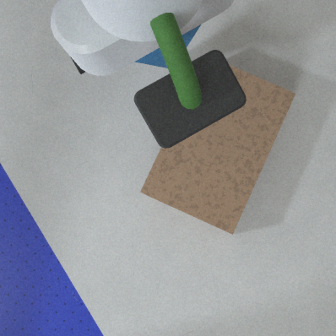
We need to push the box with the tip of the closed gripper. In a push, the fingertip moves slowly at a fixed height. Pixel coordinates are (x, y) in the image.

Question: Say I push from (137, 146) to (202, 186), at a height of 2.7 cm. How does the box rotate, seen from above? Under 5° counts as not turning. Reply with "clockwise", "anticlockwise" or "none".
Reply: anticlockwise

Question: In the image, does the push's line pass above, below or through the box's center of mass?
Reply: Below it
